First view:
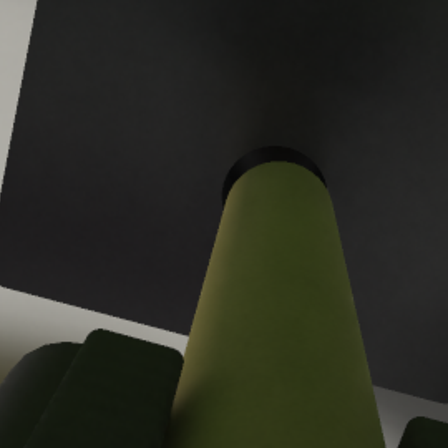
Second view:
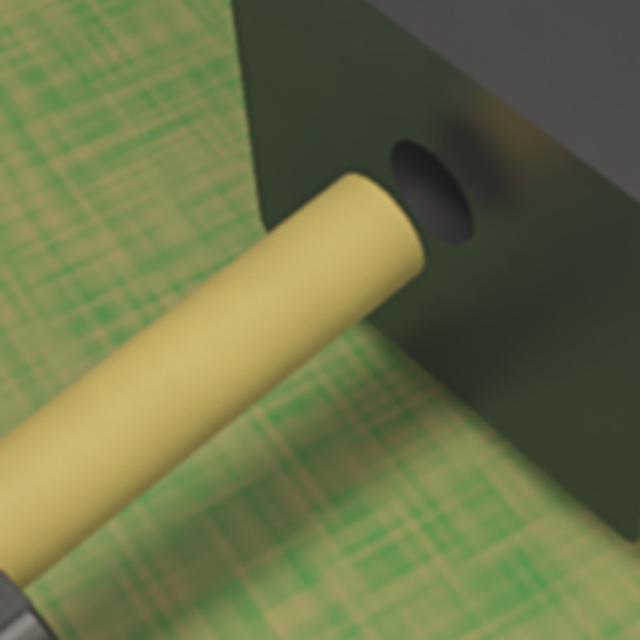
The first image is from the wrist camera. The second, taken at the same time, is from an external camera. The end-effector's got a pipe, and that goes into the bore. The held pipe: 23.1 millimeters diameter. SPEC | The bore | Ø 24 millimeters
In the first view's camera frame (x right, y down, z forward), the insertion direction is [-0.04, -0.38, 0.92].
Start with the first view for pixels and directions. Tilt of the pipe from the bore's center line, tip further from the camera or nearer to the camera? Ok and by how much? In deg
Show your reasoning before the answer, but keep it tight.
Tip at [279, 215]
50 mm back along its center line: [277, 299]
If it were straight, that would be at [278, 318]
The difference has a component of 18.7 px nearer to the camera
At about 5.82 px/mm, that's 18.7 / 5.82 = 3.2 mm
Its rear end leans asin(3.2 / 50) = 4° that way, so its tip points further from the camera
So: further, 4°
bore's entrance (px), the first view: [275, 197]
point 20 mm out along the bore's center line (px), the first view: [274, 227]
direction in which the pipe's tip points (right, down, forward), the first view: [-0.03, -0.32, 0.95]
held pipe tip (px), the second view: [381, 224]
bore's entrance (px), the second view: [431, 193]
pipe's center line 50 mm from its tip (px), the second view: [178, 383]
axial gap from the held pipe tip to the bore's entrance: 12.1 mm
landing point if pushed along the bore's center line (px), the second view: [428, 192]
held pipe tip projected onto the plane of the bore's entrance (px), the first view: [279, 197]

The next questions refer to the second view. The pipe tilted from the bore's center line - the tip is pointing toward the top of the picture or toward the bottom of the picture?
up
